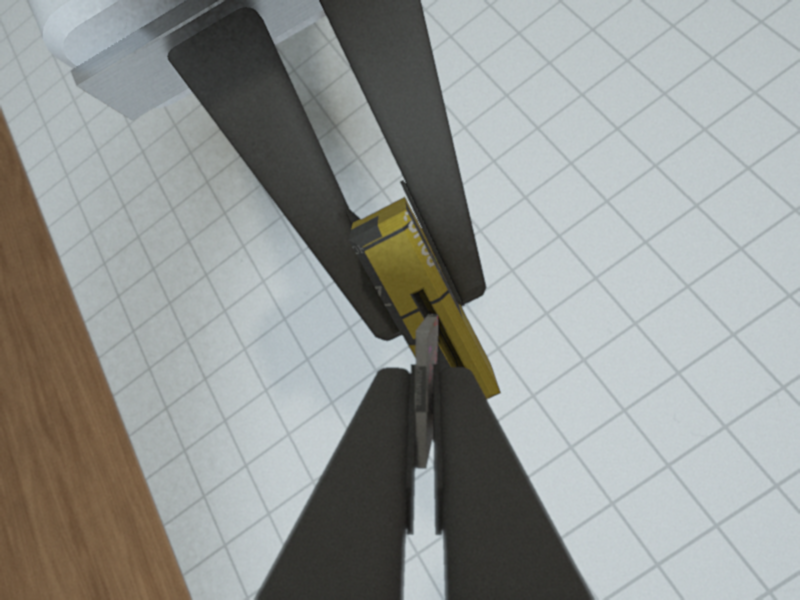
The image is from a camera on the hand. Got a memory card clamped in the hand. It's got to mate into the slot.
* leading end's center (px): (432, 368)
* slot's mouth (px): (442, 337)
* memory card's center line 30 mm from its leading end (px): (422, 398)
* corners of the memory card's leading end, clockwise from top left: (428, 314), (438, 314), (436, 421), (427, 421)
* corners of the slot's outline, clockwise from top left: (412, 294), (423, 289), (470, 378), (460, 383)
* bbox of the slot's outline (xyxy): [412, 289, 470, 383]
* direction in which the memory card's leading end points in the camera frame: [0.11, -0.08, 0.99]
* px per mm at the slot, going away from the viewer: 4.1
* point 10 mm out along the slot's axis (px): (445, 355)
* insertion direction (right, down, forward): [-0.02, -0.35, 0.94]
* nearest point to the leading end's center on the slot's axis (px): (444, 347)
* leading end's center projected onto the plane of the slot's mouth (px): (431, 358)

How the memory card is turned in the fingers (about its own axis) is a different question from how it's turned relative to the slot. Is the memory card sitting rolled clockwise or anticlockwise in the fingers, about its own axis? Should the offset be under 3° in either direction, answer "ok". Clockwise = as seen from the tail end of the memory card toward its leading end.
ok

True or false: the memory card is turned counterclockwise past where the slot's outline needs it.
False

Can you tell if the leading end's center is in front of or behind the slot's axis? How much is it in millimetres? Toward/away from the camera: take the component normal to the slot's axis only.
behind, 4.6 mm

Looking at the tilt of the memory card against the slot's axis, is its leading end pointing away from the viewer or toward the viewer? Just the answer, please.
away

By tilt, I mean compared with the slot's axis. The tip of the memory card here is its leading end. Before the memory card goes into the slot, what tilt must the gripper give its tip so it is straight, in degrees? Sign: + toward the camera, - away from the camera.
+16°

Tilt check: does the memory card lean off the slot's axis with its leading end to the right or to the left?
right
